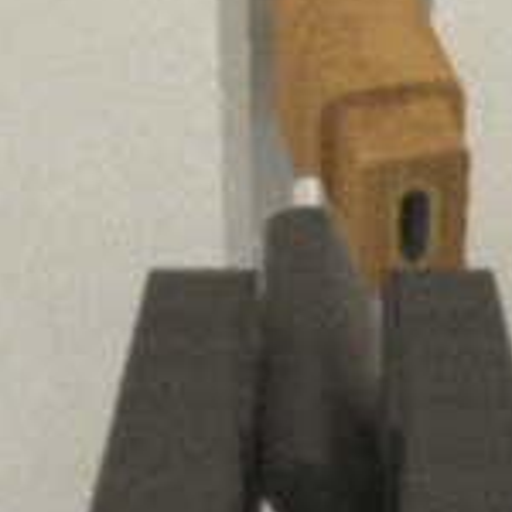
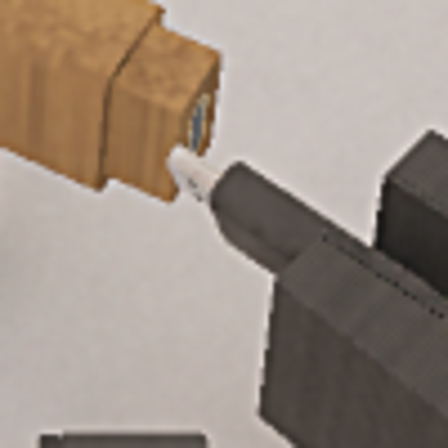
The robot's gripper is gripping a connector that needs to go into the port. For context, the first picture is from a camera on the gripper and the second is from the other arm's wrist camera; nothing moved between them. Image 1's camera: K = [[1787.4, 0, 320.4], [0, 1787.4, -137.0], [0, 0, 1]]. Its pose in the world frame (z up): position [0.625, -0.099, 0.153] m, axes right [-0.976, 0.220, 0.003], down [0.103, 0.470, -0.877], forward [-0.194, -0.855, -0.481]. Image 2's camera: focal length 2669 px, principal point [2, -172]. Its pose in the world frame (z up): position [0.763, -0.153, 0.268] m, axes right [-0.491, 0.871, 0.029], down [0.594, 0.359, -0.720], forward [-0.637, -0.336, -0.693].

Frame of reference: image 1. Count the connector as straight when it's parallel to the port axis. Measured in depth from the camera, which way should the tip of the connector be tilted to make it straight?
Toward the camera
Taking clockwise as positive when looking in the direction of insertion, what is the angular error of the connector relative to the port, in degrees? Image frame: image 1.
-22°
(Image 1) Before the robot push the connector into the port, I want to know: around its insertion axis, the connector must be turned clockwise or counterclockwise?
Clockwise
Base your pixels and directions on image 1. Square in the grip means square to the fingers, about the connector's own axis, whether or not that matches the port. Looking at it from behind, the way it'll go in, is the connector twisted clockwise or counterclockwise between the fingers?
counterclockwise
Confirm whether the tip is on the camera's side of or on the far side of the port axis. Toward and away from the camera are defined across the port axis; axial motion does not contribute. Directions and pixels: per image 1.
Camera's side
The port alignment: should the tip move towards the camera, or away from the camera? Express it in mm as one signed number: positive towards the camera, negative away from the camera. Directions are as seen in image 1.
-7.4
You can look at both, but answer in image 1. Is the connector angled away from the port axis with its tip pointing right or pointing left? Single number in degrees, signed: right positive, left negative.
+12
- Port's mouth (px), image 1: [413, 226]
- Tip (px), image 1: [320, 212]
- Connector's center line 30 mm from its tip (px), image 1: [320, 472]
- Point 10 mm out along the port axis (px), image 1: [444, 301]
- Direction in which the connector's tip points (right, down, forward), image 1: [0.00, -0.45, 0.89]
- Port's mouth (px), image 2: [196, 129]
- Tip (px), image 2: [178, 165]
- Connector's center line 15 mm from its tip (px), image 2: [293, 242]
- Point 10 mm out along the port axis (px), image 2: [280, 166]
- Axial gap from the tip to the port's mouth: 2.0 mm
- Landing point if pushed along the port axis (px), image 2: [161, 157]
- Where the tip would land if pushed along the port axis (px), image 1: [315, 197]
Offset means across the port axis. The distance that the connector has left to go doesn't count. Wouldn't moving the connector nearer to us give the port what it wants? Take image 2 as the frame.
No
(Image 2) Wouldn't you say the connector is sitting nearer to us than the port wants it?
Yes
